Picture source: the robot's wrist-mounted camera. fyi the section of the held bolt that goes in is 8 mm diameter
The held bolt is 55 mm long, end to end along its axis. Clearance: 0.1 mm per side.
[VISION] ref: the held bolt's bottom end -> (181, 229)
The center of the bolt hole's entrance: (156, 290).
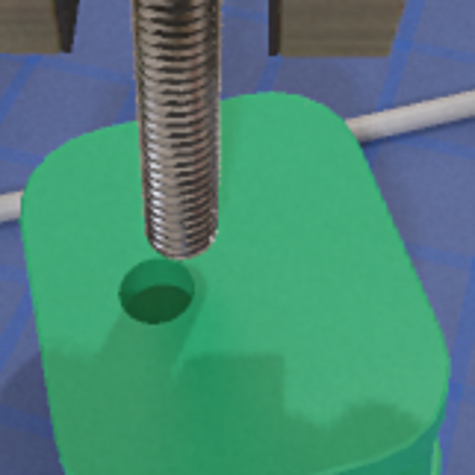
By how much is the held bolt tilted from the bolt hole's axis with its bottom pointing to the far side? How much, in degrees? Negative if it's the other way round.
+6
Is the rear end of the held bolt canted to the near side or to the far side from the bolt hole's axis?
Near side
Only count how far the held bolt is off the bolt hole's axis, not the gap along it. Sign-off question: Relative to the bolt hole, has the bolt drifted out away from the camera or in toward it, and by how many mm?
Out away from the camera, 1 mm
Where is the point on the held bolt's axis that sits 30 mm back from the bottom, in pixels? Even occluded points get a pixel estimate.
(177, 50)
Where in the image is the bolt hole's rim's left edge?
(118, 296)
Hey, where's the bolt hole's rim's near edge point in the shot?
(160, 323)
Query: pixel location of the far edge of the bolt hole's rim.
(152, 258)
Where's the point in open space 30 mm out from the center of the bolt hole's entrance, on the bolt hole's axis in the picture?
(128, 102)
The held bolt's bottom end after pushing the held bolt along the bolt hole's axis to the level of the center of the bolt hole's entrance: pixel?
(187, 273)
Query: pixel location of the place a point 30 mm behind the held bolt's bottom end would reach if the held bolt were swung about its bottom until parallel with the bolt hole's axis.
(156, 26)
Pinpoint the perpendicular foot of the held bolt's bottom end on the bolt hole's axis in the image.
(149, 246)
